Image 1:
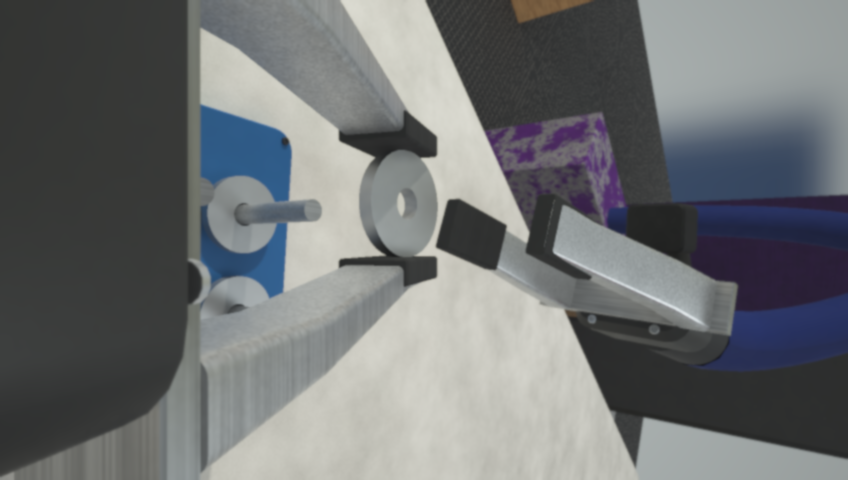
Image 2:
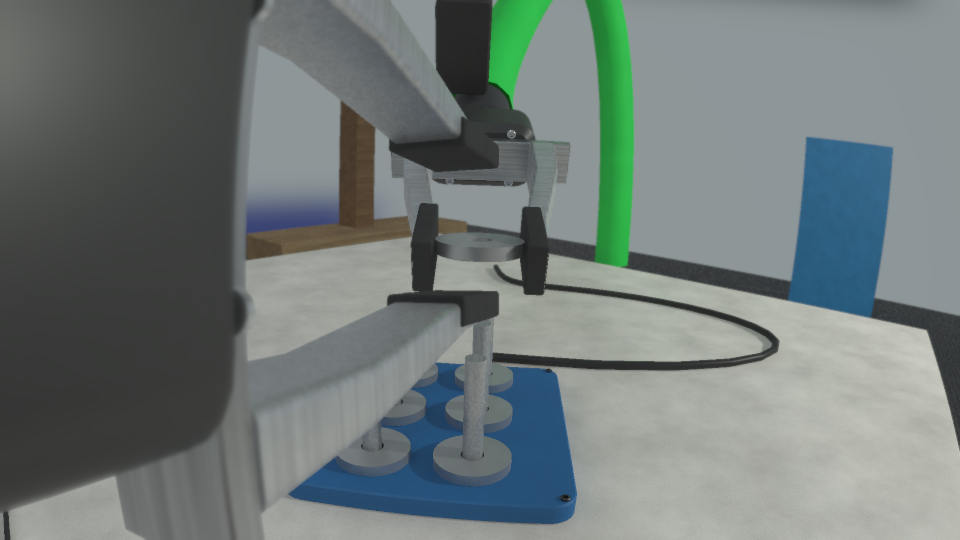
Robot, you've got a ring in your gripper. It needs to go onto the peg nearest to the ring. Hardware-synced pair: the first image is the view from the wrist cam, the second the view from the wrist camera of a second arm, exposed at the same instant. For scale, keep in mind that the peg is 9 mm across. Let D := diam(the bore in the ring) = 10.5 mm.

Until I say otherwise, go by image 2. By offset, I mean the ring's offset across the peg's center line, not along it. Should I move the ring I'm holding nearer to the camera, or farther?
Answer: I should move it nearer.
